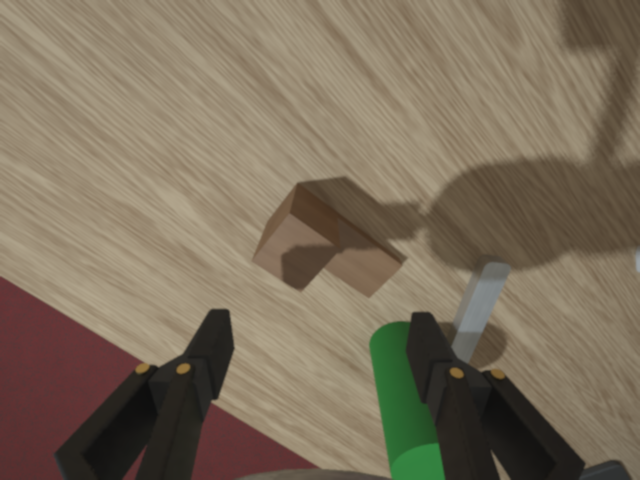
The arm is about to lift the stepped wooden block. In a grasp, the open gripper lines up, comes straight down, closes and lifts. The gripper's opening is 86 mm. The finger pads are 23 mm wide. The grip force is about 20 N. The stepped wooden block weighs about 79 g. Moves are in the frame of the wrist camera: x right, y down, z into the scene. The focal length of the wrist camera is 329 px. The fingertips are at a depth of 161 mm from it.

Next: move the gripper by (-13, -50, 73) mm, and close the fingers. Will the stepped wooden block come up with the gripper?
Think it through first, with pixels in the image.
Open fingertips: (242, 230) and (362, 232)
Their height above the table: 26 mm
Way in: clear.
The fingers overlap it by 37 mm from their tips.
Width at the pads: 54 mm
Once gripped, the pads press on it head-on.
Weight: about 79 g
Center of mass: (314, 240), 14 mm horizontally from the middle of where it's gripped
The pads can hold that.
Answer: Yes

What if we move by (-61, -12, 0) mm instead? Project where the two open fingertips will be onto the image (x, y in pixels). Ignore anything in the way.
(108, 305) and (283, 308)

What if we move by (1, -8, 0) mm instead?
(235, 312) and (410, 315)

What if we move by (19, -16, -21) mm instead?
(265, 304) and (467, 307)

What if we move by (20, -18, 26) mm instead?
(280, 285) and (431, 287)

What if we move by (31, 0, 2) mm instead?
(296, 328) and (469, 331)

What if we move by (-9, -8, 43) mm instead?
(235, 298) and (374, 300)

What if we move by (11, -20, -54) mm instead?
(223, 313) and (486, 317)
